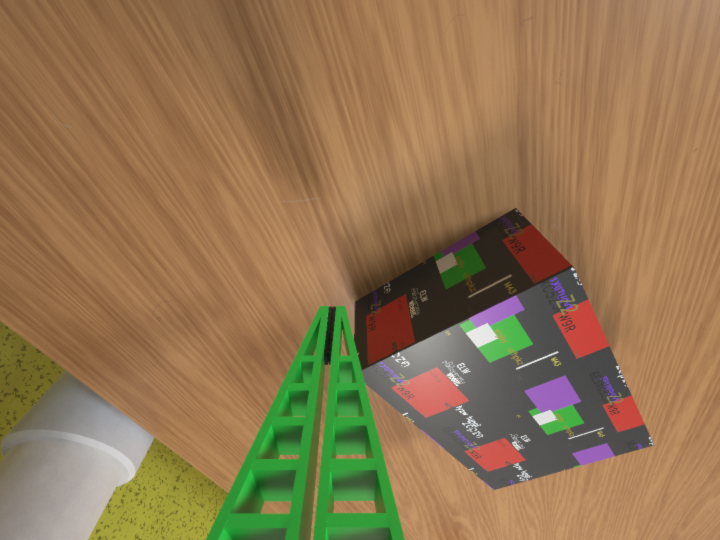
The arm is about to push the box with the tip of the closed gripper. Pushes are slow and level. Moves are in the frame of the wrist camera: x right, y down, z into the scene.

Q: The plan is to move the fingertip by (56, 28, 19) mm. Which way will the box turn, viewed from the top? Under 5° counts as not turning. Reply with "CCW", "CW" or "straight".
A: straight
